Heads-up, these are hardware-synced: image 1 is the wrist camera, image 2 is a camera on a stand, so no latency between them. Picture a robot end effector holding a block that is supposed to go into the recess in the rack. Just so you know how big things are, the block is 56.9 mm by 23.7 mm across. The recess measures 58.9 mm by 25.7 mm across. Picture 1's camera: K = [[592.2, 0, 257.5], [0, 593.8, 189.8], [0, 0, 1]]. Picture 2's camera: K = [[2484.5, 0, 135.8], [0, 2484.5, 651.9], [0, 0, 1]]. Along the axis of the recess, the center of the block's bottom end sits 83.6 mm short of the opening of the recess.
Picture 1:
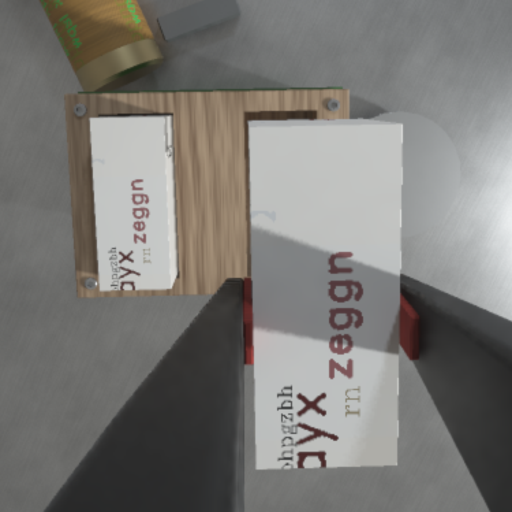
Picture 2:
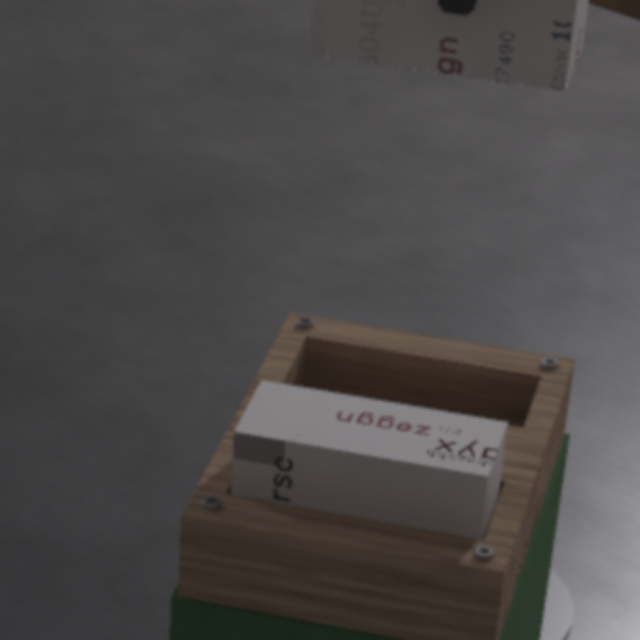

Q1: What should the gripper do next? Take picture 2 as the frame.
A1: It's lined up and straight, so slide it straight in.
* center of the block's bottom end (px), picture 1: [306, 253]
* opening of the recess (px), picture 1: [281, 194]
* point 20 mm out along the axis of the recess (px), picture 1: [285, 204]
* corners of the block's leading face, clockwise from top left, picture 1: [248, 120], [362, 118], [360, 377], [253, 380]
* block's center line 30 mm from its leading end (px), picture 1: [324, 299]
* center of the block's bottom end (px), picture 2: [445, 52]
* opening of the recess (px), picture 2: [412, 380]
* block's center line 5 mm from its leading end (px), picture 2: [448, 31]
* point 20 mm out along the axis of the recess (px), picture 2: [419, 307]
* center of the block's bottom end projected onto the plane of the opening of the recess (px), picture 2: [412, 380]
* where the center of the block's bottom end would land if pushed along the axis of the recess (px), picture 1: [282, 195]
